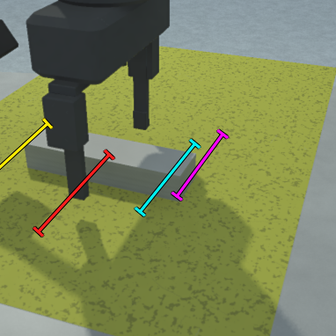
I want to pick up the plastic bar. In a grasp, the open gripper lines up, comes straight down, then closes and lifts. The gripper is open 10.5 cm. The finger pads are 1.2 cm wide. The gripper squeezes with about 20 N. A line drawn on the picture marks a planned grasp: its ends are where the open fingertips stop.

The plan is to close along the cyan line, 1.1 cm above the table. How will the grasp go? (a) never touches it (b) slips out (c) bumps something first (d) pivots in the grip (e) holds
e
